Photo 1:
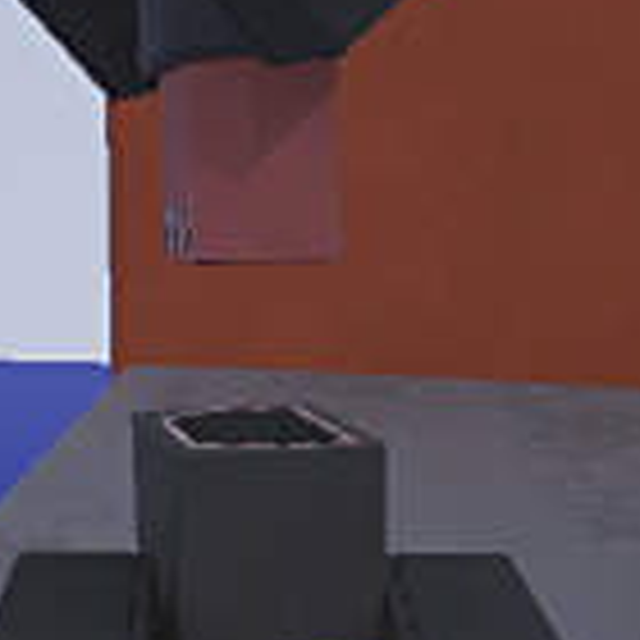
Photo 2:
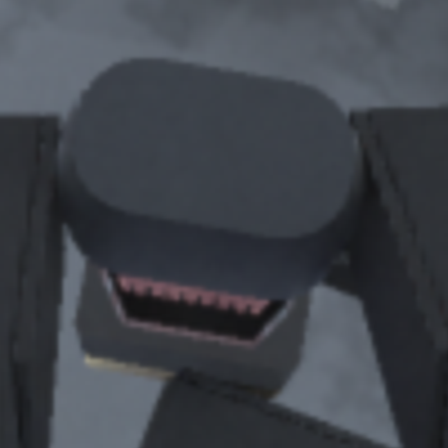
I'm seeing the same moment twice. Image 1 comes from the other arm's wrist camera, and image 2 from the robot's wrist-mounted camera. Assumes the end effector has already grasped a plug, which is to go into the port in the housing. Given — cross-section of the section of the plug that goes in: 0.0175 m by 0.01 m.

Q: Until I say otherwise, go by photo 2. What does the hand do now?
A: It's lined up and straight, so slide it straight in.

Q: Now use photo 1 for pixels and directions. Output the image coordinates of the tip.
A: (244, 258)

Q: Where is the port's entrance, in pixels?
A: (248, 427)

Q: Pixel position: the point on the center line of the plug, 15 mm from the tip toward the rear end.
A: (238, 61)

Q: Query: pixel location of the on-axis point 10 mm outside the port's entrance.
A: (245, 296)

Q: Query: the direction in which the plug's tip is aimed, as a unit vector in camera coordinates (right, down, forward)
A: [0.03, 0.96, 0.26]

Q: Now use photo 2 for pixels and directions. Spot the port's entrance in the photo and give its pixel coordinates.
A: (198, 278)

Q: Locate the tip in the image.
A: (199, 249)

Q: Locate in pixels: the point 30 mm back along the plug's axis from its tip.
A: (212, 158)

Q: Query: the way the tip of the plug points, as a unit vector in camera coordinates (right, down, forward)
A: [-0.03, 0.29, 0.96]

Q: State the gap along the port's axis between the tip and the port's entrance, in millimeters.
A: 13 mm

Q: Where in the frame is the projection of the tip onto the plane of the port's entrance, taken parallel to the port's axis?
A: (195, 277)

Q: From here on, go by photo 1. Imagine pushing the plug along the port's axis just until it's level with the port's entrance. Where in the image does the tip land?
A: (248, 426)

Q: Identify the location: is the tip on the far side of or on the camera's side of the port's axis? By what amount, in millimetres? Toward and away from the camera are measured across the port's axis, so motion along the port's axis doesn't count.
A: 0 mm
